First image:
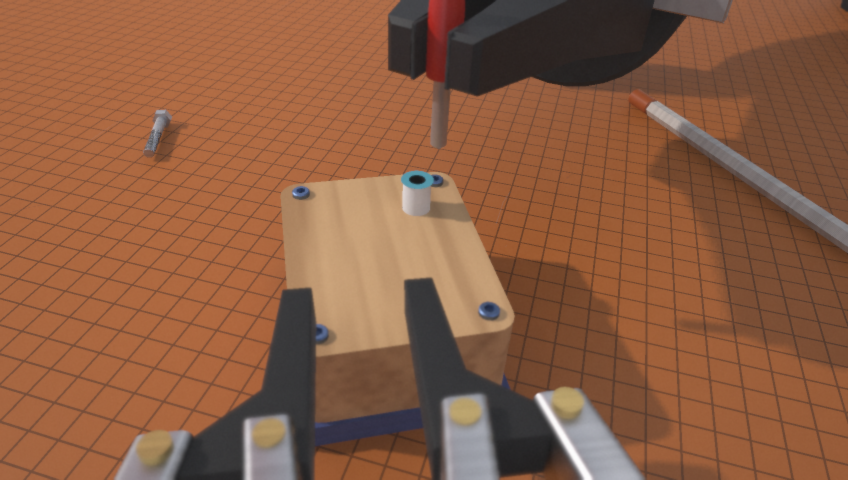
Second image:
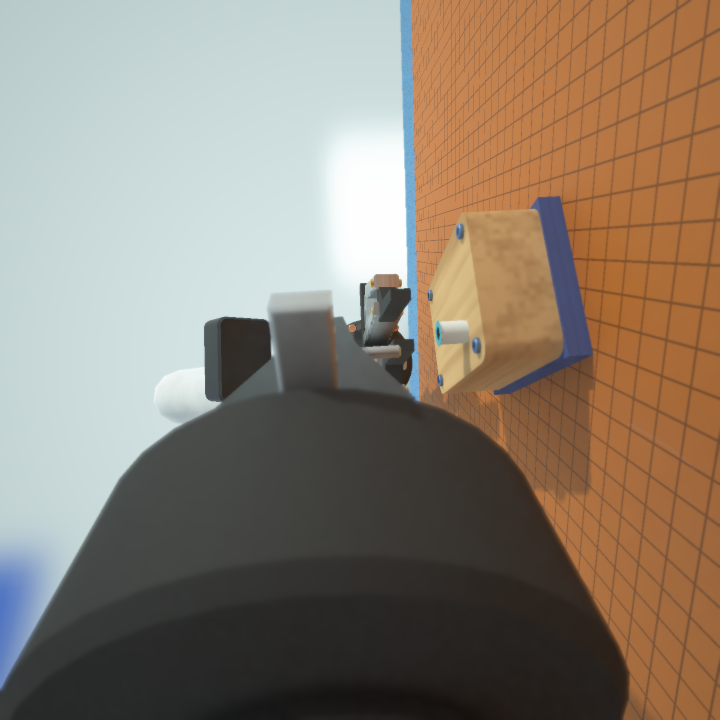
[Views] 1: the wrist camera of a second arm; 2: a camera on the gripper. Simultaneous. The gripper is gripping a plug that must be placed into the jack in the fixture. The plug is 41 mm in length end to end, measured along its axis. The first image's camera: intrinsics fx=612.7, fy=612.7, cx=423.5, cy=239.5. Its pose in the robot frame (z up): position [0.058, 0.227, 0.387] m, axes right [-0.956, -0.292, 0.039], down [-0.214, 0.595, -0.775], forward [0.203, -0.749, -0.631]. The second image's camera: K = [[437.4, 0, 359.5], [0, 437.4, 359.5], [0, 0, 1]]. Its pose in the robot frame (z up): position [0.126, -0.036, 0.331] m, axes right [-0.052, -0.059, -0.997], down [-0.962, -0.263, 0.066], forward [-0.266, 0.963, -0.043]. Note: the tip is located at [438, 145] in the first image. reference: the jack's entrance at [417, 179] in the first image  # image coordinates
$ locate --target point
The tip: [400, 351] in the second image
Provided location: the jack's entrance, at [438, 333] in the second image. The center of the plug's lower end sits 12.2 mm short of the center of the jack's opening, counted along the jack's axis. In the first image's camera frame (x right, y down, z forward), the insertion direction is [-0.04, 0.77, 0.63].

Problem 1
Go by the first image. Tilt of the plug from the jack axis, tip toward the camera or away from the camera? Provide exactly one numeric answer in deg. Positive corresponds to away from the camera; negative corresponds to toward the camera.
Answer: 0

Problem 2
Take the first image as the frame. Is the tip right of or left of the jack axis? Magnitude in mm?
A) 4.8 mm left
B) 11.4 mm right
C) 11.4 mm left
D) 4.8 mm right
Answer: D

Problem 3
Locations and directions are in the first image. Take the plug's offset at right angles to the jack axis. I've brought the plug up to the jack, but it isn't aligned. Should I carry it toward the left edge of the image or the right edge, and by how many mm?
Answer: The left edge, 4.8 mm

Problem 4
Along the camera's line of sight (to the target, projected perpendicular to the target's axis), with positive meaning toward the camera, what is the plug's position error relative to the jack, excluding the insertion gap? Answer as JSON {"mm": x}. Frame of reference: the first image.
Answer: {"mm": 3.0}

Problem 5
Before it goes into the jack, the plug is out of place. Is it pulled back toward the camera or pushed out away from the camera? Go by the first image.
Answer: Pulled back

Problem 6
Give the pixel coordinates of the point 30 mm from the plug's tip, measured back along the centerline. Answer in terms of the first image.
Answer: [446, 21]

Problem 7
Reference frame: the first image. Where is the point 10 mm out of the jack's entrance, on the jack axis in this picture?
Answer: [418, 146]

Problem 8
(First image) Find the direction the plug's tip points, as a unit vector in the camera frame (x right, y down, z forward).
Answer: [-0.04, 0.77, 0.63]

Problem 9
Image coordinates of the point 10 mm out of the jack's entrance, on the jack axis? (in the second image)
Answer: [407, 335]

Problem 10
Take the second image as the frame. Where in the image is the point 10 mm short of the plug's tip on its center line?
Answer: [369, 353]

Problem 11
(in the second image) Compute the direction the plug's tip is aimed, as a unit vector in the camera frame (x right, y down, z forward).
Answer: [1.00, -0.07, 0.04]

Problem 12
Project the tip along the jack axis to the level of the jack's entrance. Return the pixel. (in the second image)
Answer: [437, 348]

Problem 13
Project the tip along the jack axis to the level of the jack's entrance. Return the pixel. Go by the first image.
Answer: [435, 187]
